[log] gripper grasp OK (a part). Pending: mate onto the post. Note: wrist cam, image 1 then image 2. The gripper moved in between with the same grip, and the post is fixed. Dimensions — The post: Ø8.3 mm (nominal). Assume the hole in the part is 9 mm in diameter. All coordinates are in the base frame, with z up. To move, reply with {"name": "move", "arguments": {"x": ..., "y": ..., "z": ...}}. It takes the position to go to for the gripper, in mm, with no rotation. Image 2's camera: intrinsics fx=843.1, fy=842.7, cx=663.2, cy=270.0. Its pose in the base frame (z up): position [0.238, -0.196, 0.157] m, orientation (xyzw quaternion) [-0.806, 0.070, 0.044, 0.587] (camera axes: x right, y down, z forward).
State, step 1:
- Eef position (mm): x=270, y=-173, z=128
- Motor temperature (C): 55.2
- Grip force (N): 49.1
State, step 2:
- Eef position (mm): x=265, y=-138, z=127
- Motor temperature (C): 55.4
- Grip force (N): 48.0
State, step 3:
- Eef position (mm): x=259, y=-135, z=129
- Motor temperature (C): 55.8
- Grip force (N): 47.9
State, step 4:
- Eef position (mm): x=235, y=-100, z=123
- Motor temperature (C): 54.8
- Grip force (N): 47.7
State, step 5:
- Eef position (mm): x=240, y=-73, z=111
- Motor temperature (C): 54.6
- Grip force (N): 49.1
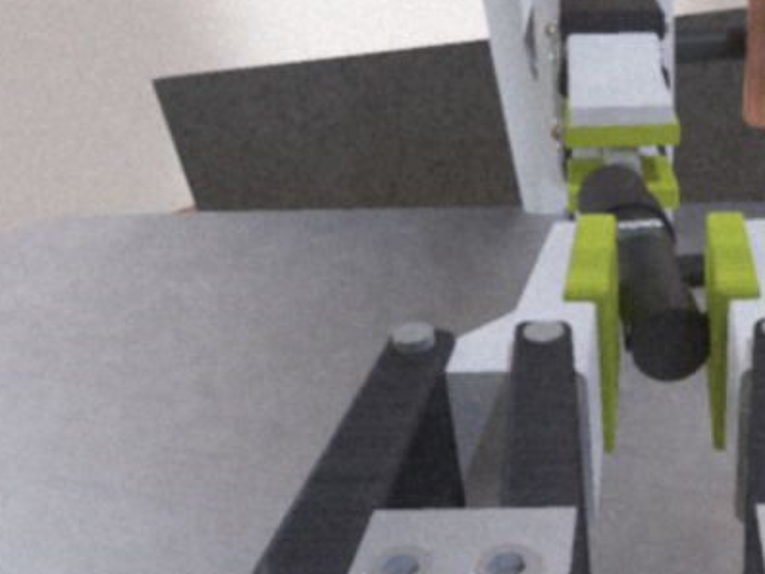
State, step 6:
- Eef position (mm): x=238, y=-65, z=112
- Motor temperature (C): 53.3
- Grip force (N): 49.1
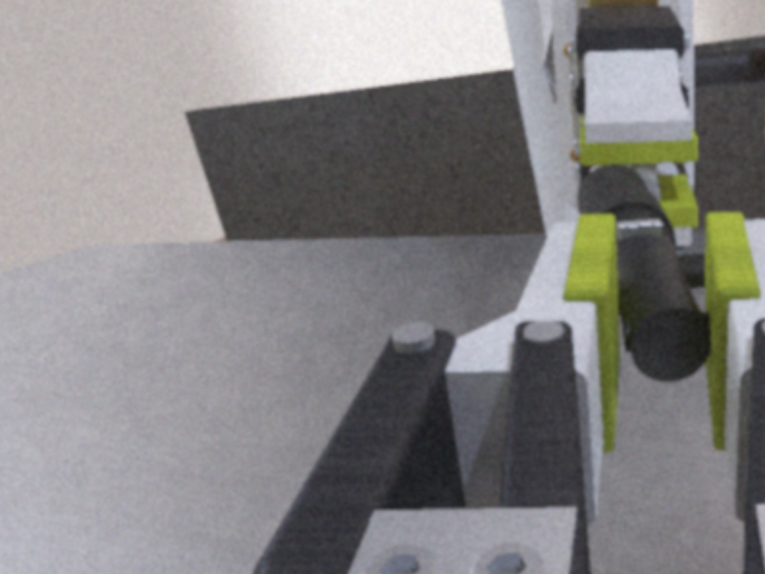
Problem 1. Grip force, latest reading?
49.1 N

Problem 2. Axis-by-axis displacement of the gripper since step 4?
x=3, y=35, z=-11

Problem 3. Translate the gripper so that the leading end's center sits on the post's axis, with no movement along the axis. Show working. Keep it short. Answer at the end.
Now at x=238, y=-65, z=112
Move by x=6, y=0, z=-1
x: 238 + 6 = 244
y: -65 + 0 = -65
z: 112 - 1 = 111
So: {"name": "move", "arguments": {"x": 244, "y": -65, "z": 111}}
